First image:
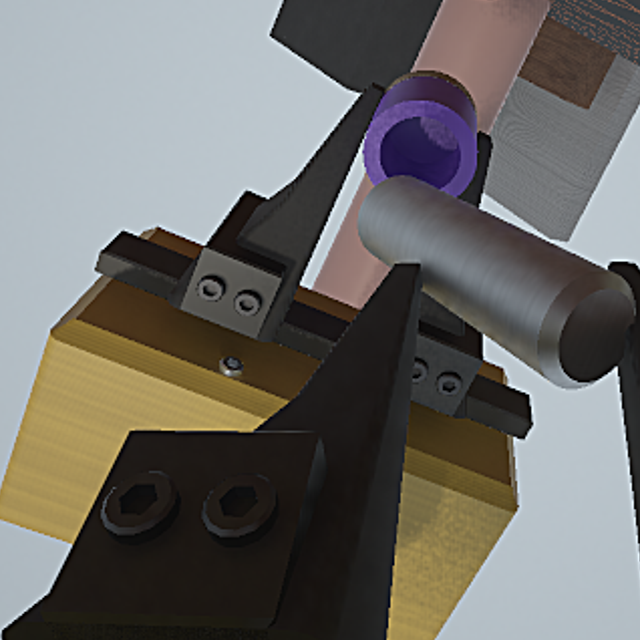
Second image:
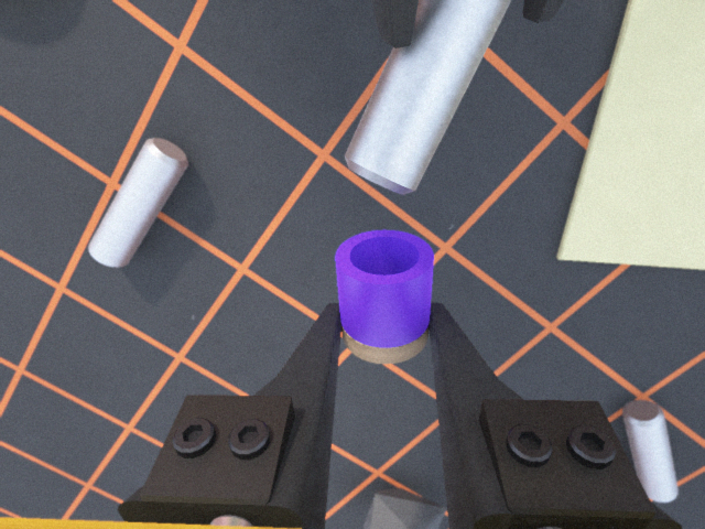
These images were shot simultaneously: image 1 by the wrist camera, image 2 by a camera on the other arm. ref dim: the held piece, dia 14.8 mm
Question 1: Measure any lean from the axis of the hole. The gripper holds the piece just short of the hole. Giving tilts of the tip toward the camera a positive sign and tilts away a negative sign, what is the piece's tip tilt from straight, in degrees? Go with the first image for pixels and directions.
-13.7°

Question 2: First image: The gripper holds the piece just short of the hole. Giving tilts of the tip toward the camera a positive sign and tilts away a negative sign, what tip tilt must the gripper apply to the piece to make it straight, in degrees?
+13.7°

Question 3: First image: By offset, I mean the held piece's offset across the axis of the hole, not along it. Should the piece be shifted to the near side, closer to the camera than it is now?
Yes

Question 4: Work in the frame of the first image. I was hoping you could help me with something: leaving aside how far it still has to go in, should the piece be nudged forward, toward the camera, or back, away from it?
forward

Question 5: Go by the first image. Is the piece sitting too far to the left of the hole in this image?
Yes

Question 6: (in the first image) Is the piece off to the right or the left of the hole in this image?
The left

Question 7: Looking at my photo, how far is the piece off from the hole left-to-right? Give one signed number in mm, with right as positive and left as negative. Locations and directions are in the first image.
-2 mm

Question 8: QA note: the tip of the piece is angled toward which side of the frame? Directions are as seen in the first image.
Left
